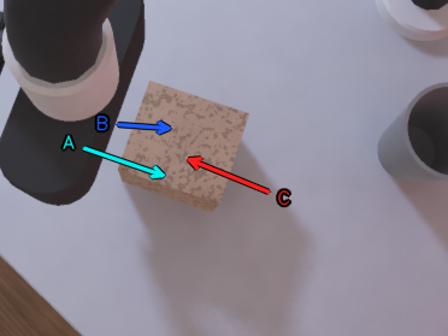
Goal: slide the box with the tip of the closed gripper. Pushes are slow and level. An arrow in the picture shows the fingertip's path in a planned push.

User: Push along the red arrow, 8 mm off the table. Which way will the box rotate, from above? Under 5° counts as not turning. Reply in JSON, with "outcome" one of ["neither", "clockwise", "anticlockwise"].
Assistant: {"outcome": "neither"}
